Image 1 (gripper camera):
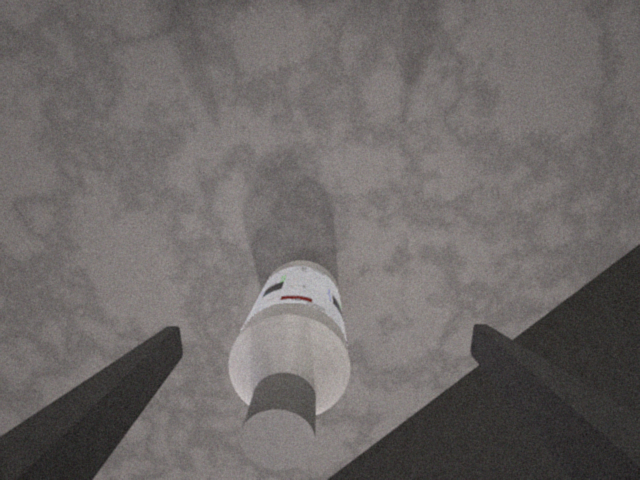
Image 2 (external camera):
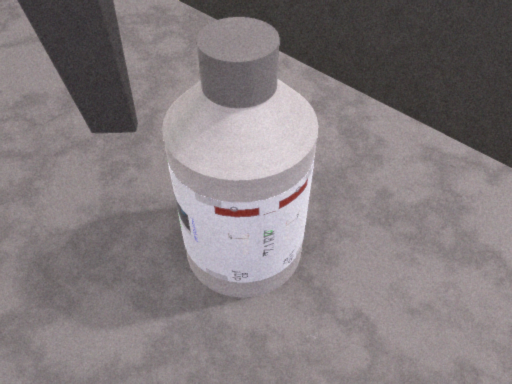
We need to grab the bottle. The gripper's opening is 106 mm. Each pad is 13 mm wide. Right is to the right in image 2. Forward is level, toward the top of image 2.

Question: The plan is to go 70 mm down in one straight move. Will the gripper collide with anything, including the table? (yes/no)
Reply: no
